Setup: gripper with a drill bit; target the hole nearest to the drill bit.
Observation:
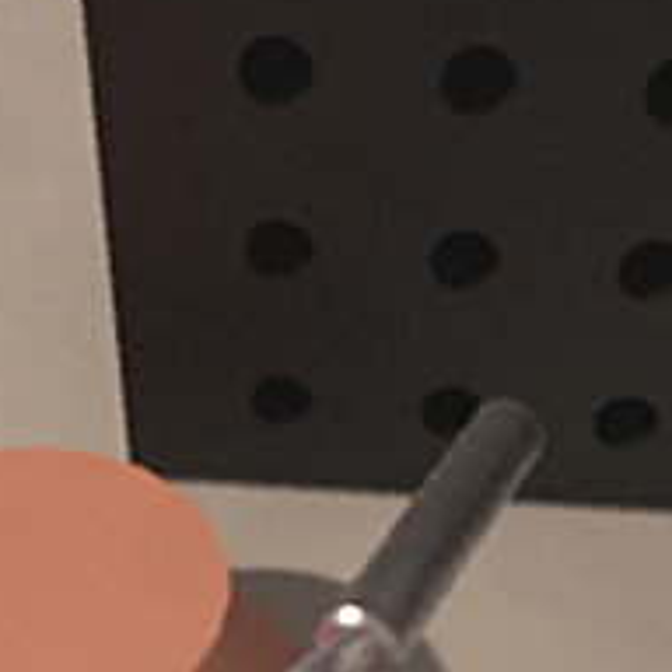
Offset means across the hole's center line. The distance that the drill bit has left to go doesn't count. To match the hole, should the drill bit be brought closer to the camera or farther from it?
Farther

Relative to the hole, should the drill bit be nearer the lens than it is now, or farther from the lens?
Farther

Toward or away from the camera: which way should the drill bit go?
Away from the camera

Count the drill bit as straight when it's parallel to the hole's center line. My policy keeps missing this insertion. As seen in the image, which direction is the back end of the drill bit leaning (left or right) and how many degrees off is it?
Left, 16.4 degrees

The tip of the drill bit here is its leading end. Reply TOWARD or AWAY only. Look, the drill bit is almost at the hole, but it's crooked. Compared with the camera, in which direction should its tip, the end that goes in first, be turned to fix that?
TOWARD

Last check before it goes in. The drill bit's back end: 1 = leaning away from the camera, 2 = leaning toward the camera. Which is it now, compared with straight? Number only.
2

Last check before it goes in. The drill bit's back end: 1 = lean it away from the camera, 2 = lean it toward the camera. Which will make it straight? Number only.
1

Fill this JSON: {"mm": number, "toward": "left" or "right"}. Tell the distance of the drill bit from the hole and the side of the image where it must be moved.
{"mm": 6, "toward": "left"}
